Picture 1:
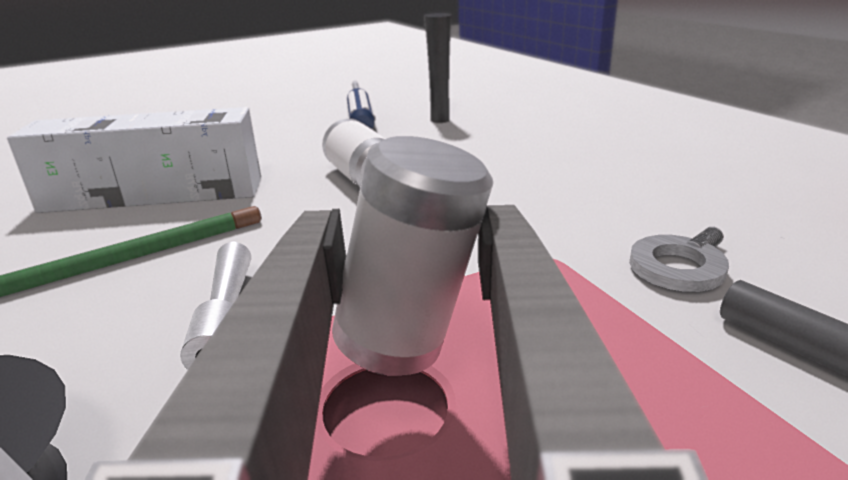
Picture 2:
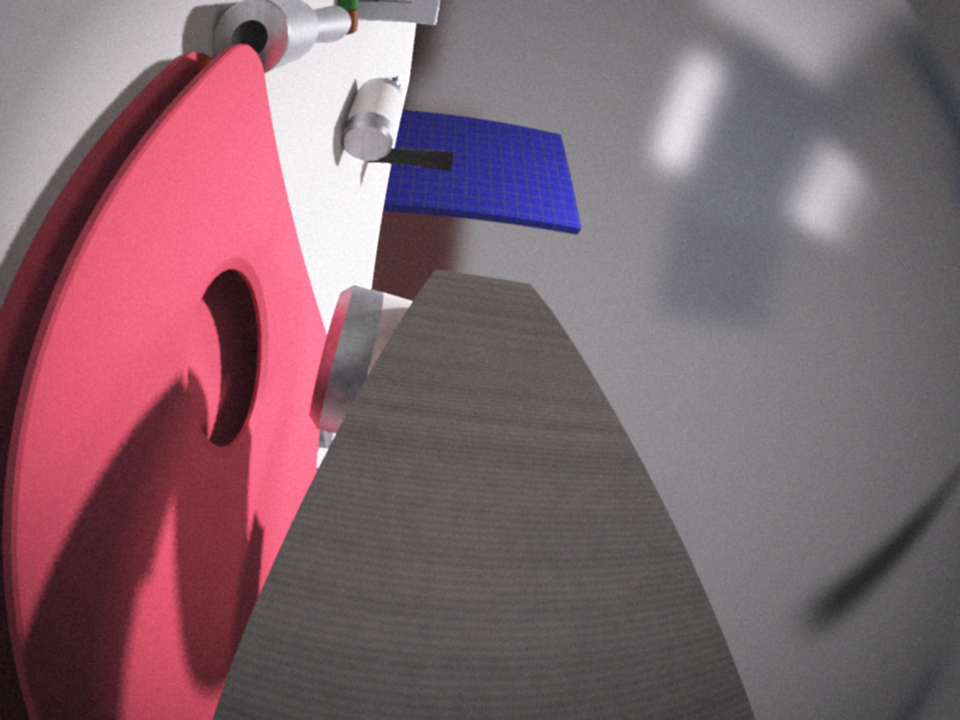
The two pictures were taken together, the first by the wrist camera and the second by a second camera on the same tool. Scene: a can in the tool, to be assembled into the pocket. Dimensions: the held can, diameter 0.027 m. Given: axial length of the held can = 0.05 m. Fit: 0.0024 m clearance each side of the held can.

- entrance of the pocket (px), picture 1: [385, 402]
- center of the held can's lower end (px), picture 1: [385, 342]
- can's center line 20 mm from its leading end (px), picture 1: [402, 275]
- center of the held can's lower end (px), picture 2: [323, 353]
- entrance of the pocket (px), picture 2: [236, 358]
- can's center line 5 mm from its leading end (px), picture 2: [349, 360]
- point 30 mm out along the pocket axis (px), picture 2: [398, 368]
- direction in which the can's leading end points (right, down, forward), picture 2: [-0.90, -0.25, -0.36]
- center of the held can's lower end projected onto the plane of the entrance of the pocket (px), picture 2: [243, 349]
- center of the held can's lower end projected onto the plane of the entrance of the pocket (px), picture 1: [389, 392]

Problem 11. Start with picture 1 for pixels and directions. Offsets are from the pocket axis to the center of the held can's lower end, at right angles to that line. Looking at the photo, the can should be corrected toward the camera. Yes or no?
Yes

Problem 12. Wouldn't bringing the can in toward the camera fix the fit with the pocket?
Yes

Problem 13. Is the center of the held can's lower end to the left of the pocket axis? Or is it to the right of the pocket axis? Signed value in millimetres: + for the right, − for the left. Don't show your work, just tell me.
1.4

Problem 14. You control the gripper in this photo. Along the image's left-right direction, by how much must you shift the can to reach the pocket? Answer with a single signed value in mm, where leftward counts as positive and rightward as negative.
+1.4 mm

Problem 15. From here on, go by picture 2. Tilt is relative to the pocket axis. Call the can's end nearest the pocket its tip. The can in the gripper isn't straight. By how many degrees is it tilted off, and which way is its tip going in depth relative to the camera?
10.6°, tip toward the camera
